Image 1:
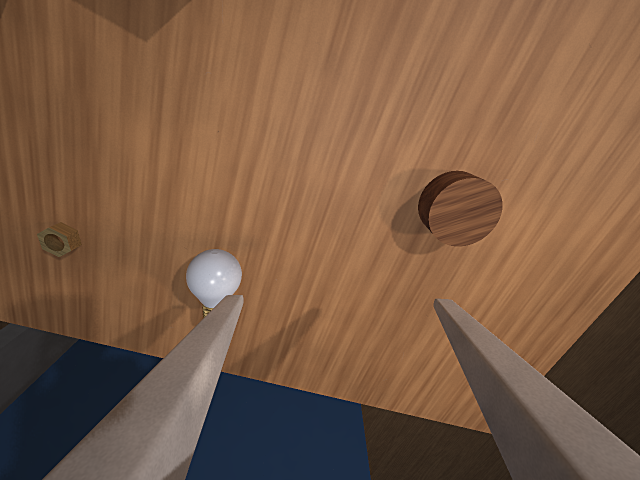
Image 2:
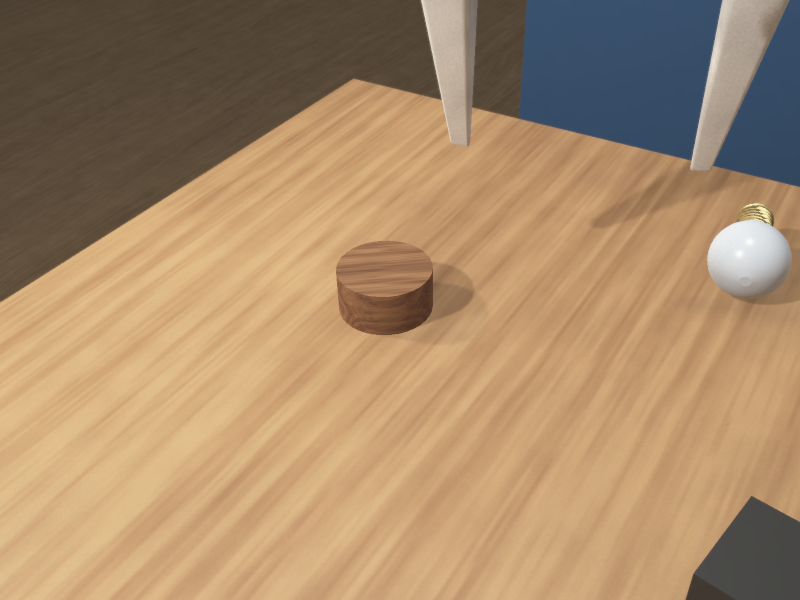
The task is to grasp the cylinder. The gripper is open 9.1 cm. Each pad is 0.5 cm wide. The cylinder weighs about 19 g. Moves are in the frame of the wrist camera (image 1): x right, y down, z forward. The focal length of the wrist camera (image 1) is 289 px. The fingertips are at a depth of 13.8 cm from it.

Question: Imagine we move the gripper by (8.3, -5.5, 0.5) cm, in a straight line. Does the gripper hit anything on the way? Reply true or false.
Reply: false

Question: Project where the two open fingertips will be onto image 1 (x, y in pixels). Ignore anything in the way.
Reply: (413, 186) and (596, 190)

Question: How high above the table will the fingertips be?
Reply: 4.4 cm

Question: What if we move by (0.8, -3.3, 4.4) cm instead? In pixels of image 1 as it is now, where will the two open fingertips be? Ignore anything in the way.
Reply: (274, 231) and (418, 234)

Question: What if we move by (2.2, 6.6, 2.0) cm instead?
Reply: (292, 412) and (459, 415)

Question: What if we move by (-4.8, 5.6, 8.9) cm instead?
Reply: (211, 346) and (327, 348)

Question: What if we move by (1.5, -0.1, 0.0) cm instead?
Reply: (275, 296) and (465, 299)

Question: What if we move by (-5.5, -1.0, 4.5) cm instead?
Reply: (174, 268) and (318, 271)

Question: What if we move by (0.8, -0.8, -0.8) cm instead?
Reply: (256, 284) and (458, 288)

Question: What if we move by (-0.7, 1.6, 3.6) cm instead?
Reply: (247, 313) and (398, 316)
